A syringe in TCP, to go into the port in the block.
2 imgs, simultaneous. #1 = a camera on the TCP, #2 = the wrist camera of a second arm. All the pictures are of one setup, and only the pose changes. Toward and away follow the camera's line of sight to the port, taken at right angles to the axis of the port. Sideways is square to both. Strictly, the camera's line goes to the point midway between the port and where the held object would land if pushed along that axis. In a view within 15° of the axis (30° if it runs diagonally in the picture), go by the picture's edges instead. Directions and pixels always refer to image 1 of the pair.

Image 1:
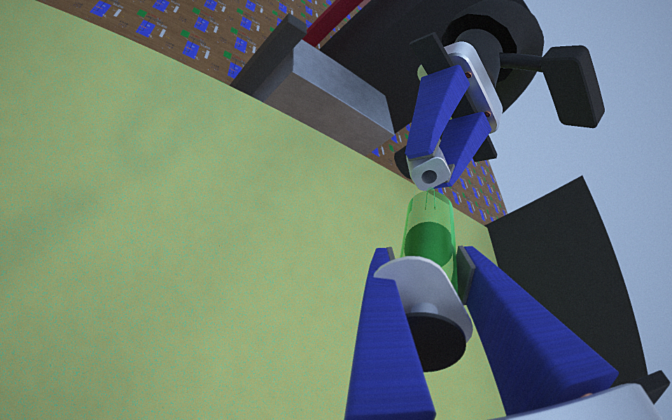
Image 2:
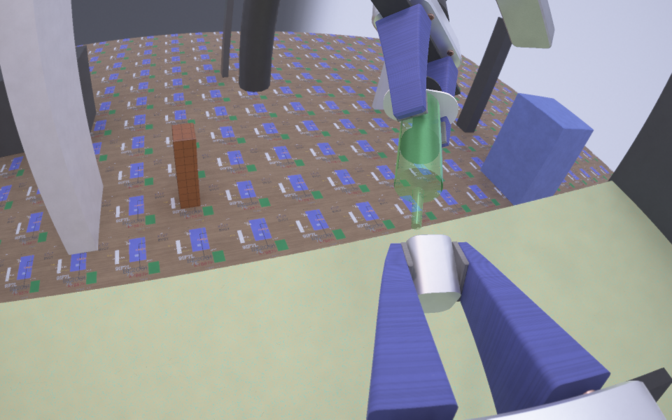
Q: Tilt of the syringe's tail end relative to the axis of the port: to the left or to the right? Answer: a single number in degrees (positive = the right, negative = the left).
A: -7
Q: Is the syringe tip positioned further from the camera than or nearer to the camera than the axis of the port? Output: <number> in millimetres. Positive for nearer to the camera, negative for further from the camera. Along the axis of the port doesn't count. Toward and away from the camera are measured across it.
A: -1
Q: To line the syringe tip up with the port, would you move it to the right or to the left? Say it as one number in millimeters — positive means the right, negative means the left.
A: 1
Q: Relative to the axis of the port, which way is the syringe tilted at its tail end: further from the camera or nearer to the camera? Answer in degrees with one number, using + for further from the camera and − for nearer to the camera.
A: -10
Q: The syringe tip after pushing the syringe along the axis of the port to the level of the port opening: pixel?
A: (427,179)

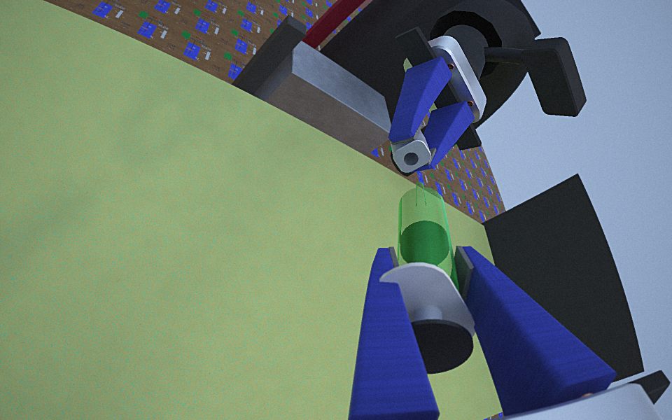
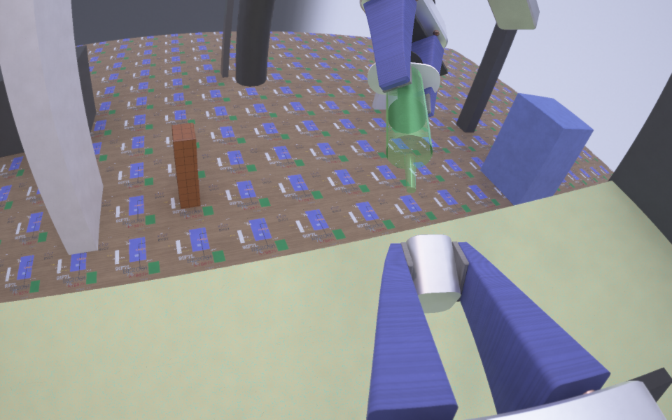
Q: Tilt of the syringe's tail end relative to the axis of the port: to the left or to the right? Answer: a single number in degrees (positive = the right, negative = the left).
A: -4
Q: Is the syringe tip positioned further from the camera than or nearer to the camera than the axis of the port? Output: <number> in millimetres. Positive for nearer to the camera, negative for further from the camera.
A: -1
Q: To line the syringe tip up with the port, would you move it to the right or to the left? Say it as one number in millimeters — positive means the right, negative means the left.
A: -1
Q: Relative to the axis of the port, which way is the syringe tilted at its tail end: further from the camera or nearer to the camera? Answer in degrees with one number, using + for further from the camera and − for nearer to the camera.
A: -5
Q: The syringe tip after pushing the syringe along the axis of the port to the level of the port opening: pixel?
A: (413,159)

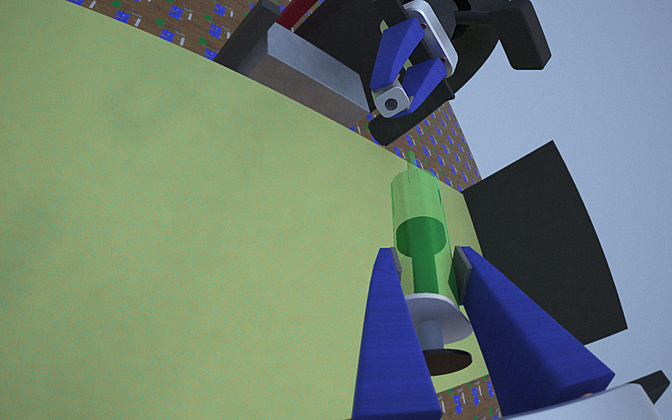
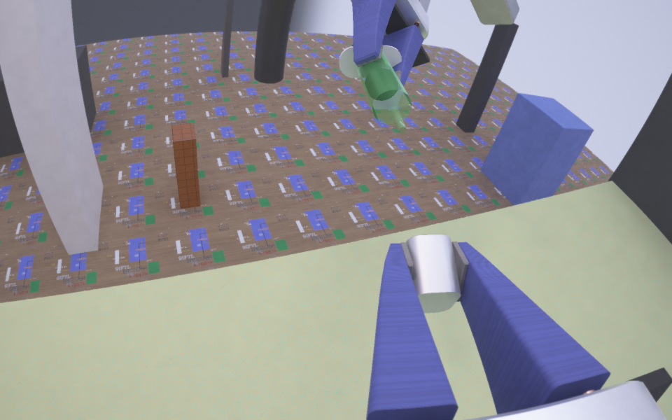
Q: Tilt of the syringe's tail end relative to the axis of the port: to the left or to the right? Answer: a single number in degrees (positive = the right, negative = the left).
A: -7
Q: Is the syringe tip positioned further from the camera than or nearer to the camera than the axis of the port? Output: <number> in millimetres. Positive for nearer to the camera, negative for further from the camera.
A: 0
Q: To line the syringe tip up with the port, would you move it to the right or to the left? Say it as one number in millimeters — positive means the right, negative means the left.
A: 0
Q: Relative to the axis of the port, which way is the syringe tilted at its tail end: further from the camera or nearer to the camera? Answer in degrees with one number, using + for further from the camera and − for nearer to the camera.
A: 7
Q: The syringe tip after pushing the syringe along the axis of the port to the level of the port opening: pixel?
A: (391,104)

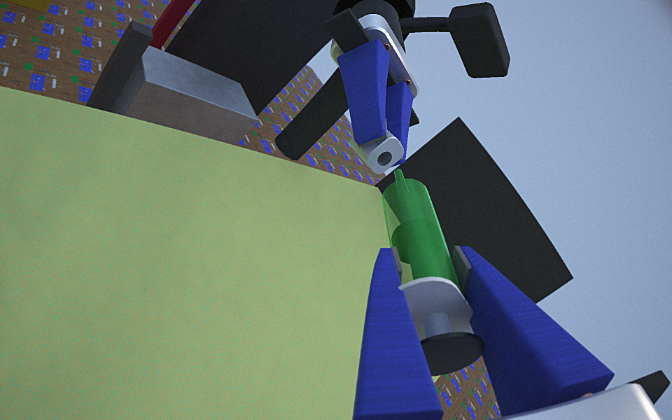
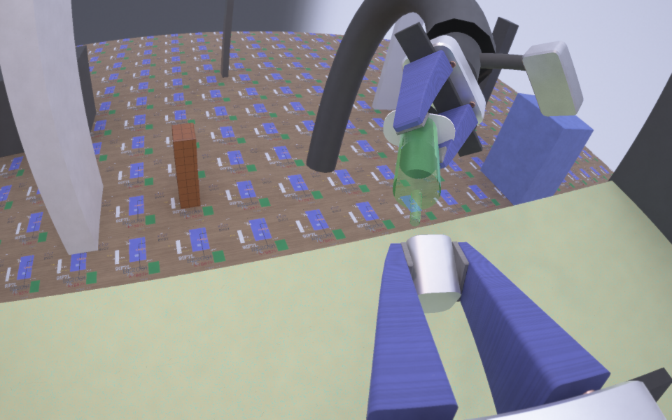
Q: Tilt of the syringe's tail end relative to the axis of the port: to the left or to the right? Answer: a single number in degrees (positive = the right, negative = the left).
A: -15
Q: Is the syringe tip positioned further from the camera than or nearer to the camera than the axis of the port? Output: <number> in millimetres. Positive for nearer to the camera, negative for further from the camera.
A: -2
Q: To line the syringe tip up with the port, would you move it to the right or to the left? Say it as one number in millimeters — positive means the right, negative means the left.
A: 0
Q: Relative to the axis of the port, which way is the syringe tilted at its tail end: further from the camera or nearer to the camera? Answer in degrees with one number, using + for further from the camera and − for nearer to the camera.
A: -15
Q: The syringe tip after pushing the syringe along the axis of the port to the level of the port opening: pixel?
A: (386,160)
